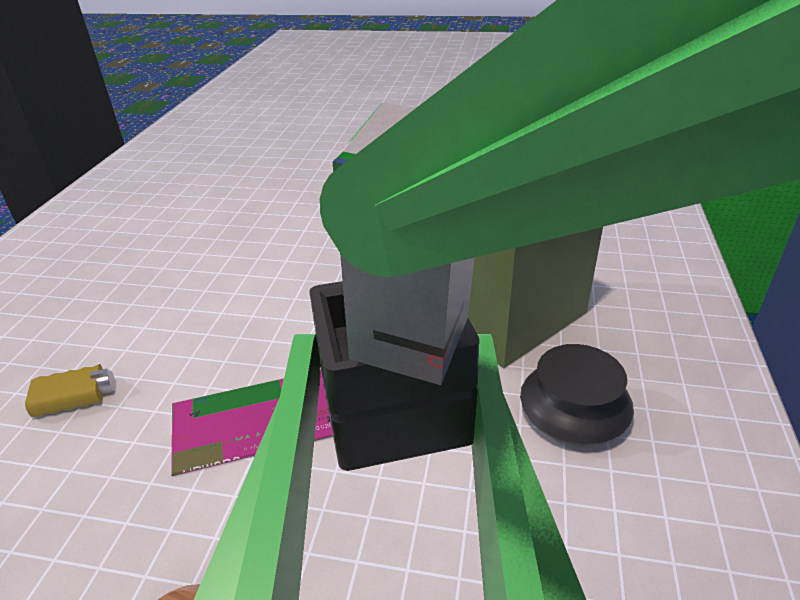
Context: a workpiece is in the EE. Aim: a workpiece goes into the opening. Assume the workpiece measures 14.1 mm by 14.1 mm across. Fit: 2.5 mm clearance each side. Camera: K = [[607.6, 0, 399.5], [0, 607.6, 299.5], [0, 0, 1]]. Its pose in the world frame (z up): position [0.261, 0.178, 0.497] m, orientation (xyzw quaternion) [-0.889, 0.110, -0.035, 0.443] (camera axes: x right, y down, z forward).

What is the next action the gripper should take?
Tilt the workpiece's back end 2° left and 10° to the far side, pivoting on its tip. Roll it 33° counterclockwise, as seen from its back end. Shift the workpiece 3 mm left and 10 mm to the far side. Then slide it straight in.
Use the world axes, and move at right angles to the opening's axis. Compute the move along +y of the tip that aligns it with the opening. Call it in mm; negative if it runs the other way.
11
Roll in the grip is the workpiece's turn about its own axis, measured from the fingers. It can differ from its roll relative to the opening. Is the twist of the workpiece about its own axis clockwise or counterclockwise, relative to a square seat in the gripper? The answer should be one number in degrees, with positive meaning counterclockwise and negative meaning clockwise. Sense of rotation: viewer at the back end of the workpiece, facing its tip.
8
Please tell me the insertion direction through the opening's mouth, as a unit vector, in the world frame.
[0.00, -0.06, -1.00]
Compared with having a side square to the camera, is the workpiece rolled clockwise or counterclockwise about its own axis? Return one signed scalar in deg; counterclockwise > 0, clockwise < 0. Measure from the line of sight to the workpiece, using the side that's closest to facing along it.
-18
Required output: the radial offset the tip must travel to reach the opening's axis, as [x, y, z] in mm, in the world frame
[-1.2, 10.8, -0.6]
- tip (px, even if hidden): (410, 341)
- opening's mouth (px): (388, 312)
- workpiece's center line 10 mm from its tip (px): (411, 294)
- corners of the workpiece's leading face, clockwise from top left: (386, 305), (459, 324), (436, 382), (357, 360)
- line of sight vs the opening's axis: 55°
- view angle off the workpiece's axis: 42°
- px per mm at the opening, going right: 5.9
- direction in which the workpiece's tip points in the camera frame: [0.00, 0.72, 0.70]
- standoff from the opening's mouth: 2 mm
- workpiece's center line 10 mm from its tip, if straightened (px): (407, 286)
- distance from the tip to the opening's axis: 11 mm
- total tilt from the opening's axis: 11°
